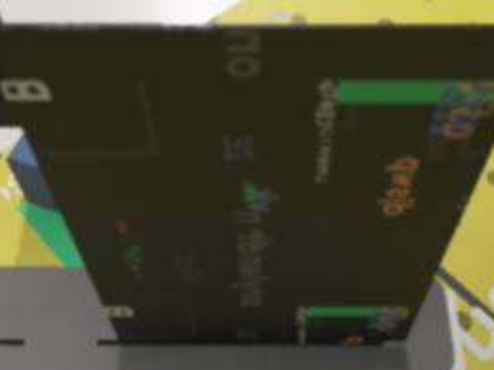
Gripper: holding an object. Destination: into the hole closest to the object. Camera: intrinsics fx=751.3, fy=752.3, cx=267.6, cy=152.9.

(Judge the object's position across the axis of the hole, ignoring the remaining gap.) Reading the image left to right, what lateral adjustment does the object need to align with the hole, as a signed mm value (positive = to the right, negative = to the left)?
-4.3 mm

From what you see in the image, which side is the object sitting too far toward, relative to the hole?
The right

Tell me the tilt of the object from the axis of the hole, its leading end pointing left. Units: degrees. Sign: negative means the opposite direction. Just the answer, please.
-1

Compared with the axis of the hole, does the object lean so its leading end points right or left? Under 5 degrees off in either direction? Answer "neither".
neither
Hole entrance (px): x=240, y=342
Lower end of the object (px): x=262, y=341
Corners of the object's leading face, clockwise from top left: x=127, y=339, x=397, y=338, x=397, y=343, x=127, y=343
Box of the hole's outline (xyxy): [102, 339, 377, 345]
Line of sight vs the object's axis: 20 degrees
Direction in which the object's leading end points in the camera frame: [-0.01, 0.55, 0.83]
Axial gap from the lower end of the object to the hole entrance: 0.4 mm
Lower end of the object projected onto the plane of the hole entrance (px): x=262, y=341
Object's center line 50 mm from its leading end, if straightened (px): x=266, y=211
